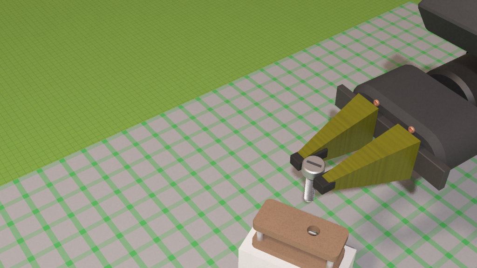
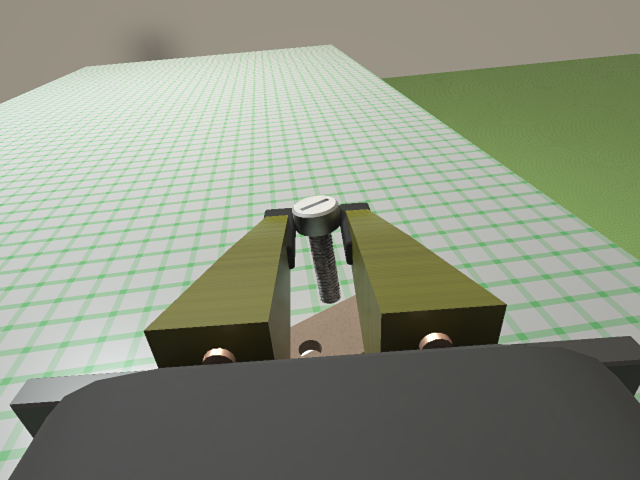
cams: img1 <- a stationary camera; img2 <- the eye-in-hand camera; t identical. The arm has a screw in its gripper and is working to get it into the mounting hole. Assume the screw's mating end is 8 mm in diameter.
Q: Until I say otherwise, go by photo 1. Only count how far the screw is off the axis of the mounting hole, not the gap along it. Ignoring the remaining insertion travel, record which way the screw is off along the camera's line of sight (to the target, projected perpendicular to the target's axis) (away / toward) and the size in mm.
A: Away, 7 mm
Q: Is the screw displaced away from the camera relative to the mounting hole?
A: Yes
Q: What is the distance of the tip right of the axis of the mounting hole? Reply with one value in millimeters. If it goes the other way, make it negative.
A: -7
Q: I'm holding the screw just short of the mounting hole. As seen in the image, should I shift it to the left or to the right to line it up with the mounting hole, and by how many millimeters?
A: To the right, 7 mm
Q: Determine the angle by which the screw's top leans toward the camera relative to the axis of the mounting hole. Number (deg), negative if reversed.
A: +6
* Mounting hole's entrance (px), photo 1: (313, 230)
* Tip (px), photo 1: (308, 197)
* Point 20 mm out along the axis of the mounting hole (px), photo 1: (316, 212)
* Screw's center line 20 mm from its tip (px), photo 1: (311, 180)
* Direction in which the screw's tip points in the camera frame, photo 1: [0.01, 0.67, 0.74]
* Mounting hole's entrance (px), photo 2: (310, 349)
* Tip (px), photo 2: (330, 297)
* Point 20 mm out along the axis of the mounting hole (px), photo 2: (306, 312)
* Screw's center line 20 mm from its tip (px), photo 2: (322, 251)
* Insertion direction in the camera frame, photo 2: [0.07, 0.85, 0.53]
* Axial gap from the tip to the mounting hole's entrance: 27 mm
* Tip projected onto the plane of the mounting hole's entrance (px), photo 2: (333, 347)
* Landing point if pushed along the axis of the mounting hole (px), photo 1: (305, 222)
